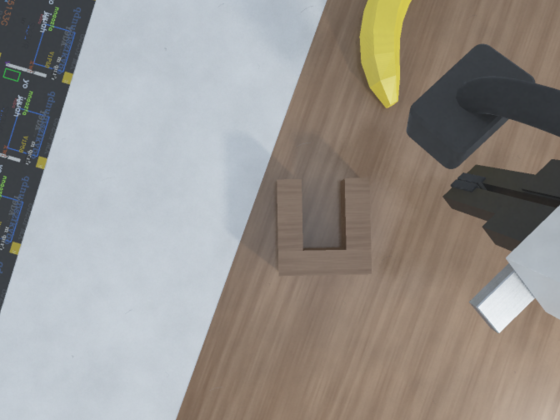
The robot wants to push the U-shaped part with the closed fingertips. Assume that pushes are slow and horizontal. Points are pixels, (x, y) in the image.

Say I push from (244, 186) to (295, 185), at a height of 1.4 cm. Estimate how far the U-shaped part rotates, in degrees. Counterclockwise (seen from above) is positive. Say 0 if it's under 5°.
-25
